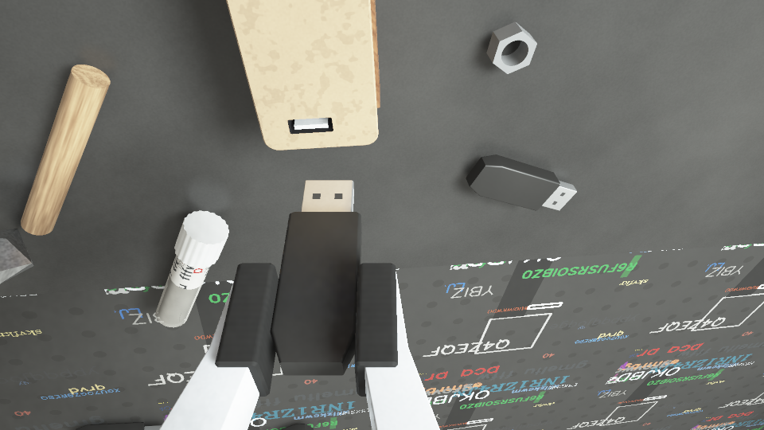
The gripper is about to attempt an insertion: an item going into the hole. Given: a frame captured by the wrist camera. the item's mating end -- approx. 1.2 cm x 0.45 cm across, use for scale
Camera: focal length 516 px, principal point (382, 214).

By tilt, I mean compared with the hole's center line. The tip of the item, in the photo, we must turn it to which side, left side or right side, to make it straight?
left
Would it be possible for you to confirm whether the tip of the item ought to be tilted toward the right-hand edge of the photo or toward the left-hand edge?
It ought to be tilted toward the left-hand edge.
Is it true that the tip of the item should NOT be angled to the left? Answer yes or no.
no
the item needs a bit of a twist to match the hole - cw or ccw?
ccw
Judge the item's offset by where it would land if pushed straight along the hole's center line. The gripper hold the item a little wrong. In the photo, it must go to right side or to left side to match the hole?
Left side
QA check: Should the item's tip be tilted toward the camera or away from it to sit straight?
The tip should be tilted 2° away from the camera.
